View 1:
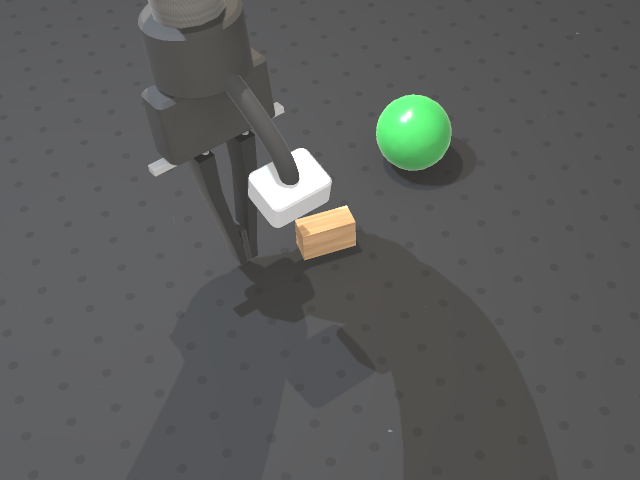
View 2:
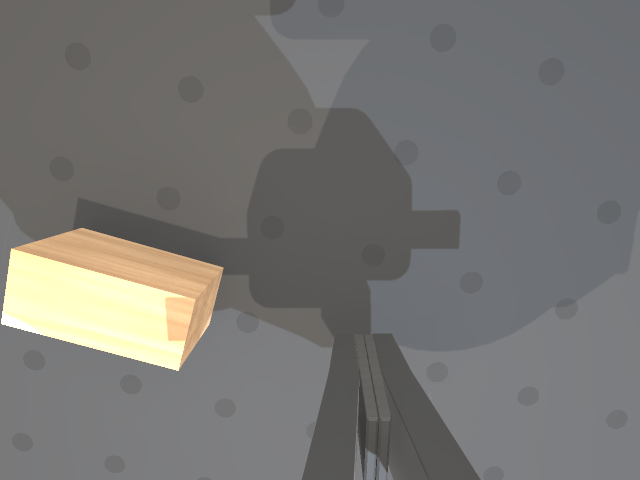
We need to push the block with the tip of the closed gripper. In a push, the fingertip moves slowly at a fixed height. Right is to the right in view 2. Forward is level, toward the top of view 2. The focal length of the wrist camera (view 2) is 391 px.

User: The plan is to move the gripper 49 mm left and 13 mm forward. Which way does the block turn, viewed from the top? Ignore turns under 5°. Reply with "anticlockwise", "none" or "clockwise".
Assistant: none

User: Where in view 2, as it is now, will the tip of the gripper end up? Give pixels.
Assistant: (188, 321)
